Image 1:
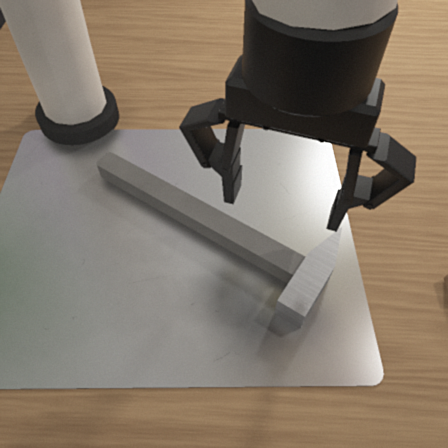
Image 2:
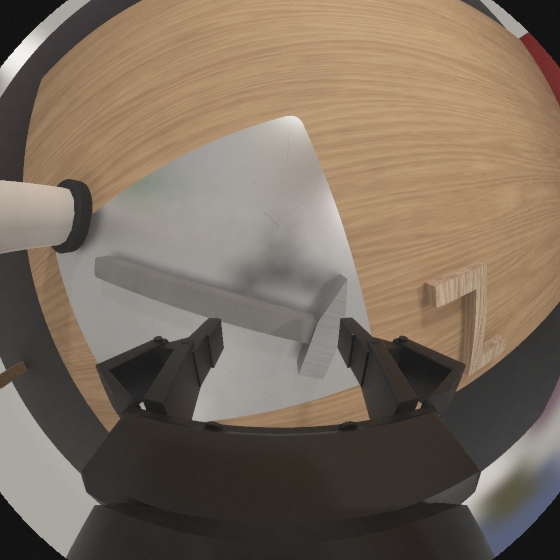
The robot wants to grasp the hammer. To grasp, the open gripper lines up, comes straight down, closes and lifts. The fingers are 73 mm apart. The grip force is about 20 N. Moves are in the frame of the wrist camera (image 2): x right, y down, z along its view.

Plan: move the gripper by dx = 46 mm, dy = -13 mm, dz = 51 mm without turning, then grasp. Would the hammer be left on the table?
Yes
